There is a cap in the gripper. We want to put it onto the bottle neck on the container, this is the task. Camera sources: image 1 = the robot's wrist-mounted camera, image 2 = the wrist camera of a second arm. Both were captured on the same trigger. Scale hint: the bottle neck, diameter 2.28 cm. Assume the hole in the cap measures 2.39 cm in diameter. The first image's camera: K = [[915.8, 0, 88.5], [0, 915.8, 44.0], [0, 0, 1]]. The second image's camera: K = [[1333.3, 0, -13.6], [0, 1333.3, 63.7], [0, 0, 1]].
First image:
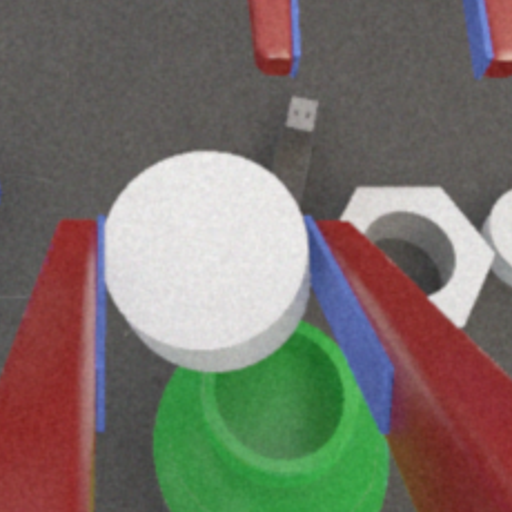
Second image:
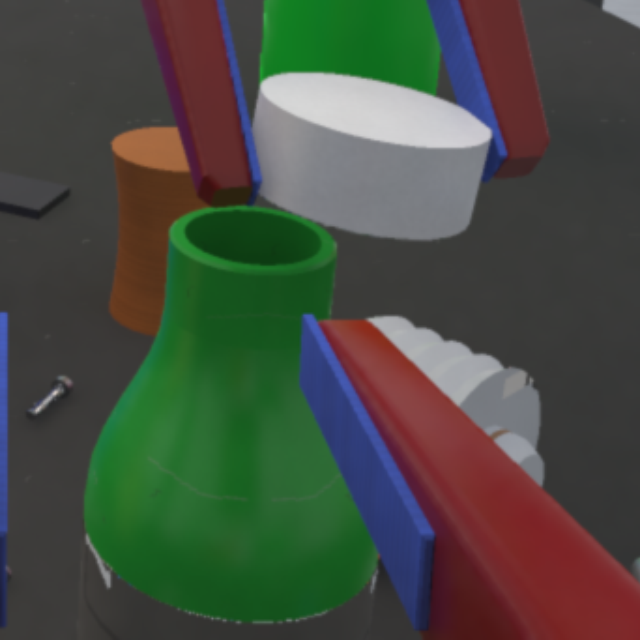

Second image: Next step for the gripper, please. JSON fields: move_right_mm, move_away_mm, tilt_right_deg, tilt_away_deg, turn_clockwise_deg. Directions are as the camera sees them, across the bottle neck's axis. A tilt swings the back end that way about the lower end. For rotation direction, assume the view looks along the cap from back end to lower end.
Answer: {"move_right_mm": -12.4, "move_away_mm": 10.7, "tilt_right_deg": -6, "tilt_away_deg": -2, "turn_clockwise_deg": 0}
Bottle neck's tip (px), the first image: [278, 391]
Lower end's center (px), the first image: [212, 273]
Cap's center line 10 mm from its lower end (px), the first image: [203, 249]
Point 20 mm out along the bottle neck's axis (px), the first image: [286, 354]
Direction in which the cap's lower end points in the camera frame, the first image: [0.24, 0.54, 0.81]
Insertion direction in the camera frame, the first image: [0.13, 0.55, 0.83]
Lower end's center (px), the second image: [354, 194]
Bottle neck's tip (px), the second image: [252, 236]
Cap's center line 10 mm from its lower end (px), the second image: [370, 119]
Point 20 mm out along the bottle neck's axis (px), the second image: [264, 98]
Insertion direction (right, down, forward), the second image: [-0.02, 0.96, 0.28]
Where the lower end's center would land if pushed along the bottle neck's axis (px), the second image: [345, 280]
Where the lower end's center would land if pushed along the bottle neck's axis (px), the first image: [213, 299]

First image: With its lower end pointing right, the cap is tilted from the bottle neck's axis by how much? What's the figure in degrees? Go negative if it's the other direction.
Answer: 6
